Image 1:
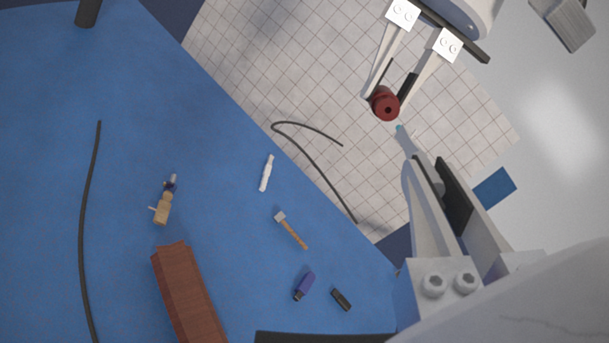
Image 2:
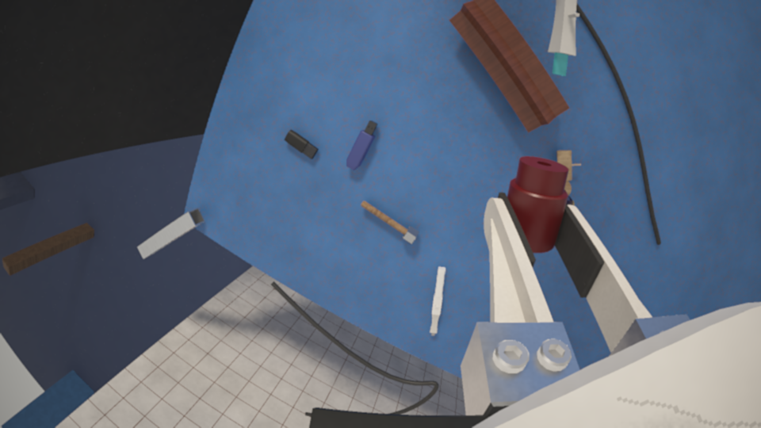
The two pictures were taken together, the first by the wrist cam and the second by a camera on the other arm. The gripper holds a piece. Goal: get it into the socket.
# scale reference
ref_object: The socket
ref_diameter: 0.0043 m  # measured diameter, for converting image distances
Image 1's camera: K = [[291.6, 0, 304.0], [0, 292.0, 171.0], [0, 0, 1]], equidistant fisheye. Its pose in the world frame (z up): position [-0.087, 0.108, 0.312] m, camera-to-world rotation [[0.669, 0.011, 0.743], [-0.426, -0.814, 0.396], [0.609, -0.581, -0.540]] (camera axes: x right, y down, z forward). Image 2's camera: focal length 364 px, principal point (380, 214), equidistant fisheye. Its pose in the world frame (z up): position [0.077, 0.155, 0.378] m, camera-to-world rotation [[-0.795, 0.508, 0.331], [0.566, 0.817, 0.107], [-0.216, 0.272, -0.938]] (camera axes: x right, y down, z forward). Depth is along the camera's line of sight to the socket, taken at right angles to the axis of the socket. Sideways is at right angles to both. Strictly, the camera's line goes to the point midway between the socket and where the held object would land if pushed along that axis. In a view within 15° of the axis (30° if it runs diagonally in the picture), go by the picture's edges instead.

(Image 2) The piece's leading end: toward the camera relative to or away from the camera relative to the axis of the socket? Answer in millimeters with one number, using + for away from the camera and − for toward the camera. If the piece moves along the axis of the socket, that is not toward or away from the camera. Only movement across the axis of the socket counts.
0.0
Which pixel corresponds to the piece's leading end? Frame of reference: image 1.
(398, 127)
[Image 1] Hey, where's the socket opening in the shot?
(388, 110)
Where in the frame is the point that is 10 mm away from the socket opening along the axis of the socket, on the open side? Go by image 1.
(392, 116)
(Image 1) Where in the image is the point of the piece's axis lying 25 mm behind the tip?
(412, 151)
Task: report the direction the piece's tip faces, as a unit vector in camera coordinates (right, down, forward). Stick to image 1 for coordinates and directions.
[0.04, -0.53, 0.84]
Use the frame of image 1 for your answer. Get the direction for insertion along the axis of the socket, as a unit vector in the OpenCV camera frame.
[0.04, -0.53, 0.84]
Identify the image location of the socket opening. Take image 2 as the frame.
(544, 163)
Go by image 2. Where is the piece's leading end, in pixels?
(558, 74)
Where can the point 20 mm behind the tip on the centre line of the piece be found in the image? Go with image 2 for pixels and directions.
(566, 3)
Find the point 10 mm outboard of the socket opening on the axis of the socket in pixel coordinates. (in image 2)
(550, 129)
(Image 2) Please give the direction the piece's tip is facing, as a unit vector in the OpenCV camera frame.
[-0.06, 0.91, 0.41]
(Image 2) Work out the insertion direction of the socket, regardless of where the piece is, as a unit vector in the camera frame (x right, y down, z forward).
[-0.06, 0.91, 0.41]
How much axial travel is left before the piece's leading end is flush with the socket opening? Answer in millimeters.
25.2 mm
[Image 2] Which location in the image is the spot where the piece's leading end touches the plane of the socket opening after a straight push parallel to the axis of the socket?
(544, 163)
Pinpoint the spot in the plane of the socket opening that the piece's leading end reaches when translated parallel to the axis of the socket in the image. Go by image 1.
(388, 110)
